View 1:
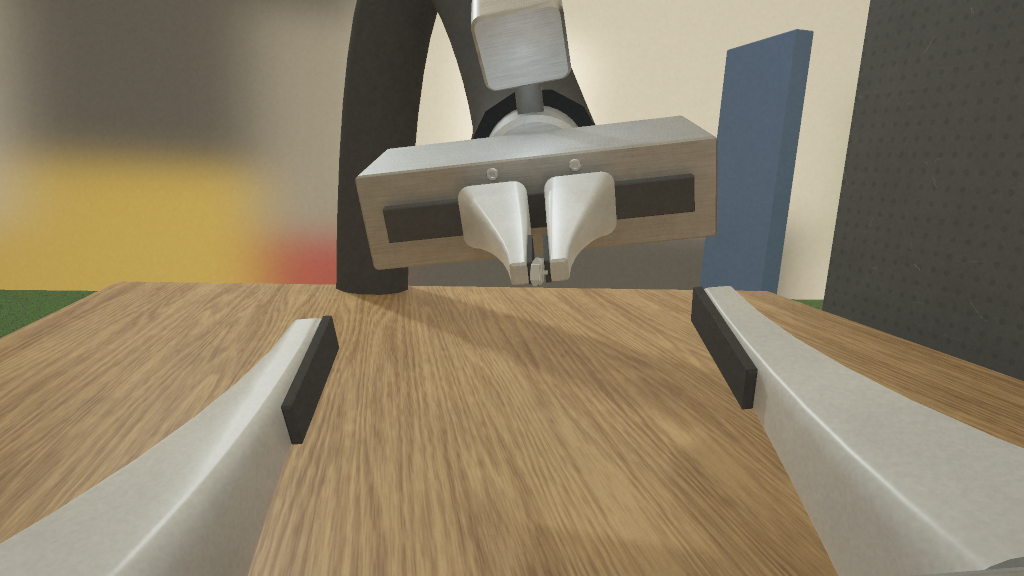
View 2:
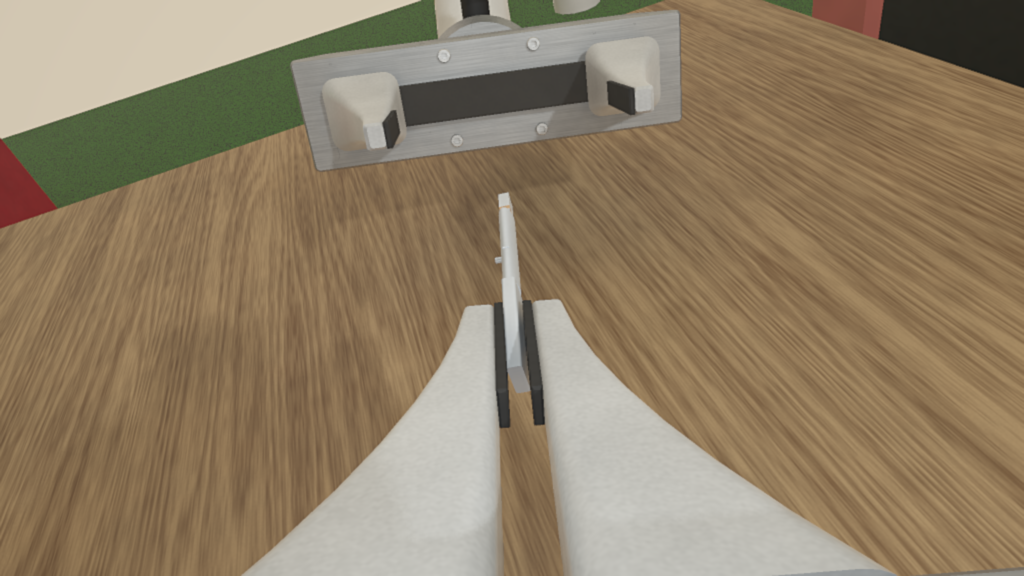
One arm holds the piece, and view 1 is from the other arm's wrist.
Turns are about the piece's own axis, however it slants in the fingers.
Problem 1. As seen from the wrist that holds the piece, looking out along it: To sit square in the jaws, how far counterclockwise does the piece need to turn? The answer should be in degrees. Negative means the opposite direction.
-9.5
